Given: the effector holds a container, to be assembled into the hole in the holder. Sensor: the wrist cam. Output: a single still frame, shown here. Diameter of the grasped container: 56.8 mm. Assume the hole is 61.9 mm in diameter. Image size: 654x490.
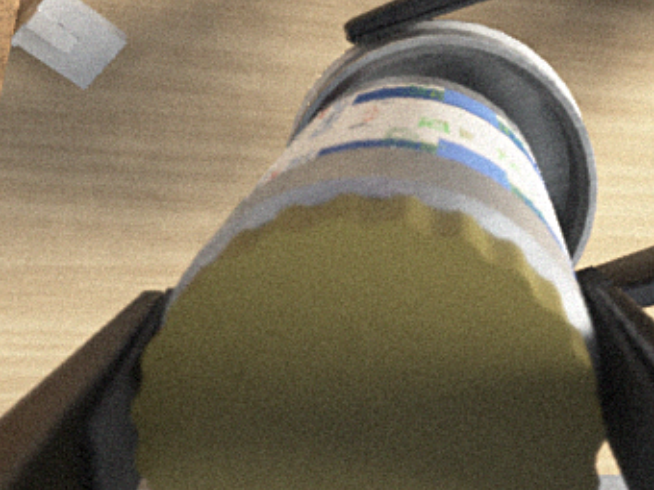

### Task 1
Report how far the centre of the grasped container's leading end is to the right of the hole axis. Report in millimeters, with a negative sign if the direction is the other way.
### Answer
-6.1
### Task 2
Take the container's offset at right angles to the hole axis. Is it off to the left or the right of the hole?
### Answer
left
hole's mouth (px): x=438, y=199
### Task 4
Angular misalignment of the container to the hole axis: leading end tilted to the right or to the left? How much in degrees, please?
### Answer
right, 3 degrees
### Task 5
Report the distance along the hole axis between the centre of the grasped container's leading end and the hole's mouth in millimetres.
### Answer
Unclear when looking along the axis: roughly 0 to 21 mm. A side view would help.
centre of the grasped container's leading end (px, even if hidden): x=410, y=208
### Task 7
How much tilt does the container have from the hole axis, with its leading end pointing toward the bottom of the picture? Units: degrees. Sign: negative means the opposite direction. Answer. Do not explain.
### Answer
1
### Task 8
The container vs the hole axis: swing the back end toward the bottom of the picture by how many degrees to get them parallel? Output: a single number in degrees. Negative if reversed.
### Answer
1
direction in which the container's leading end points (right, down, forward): [0.08, -0.36, 0.93]
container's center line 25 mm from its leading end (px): x=404, y=239
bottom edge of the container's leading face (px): x=409, y=321
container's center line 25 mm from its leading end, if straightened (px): x=410, y=240
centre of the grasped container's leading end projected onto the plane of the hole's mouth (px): x=410, y=204
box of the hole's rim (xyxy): [298, 55, 580, 329]
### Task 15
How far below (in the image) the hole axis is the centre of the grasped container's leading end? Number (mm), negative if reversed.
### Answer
1.3
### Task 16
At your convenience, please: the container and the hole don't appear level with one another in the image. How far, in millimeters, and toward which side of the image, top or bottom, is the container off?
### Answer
Toward the bottom, 1.3 mm
